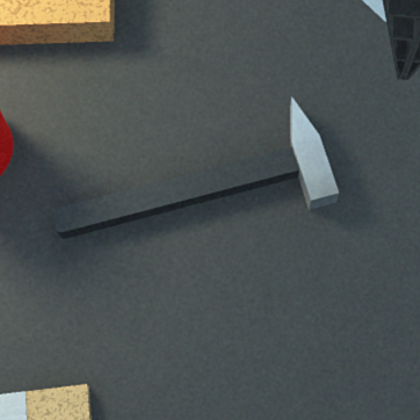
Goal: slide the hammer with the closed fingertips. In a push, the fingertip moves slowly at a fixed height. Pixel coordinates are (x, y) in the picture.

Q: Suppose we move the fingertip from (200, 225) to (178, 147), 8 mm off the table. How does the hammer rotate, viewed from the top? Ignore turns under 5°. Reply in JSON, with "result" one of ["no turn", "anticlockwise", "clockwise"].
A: {"result": "clockwise"}
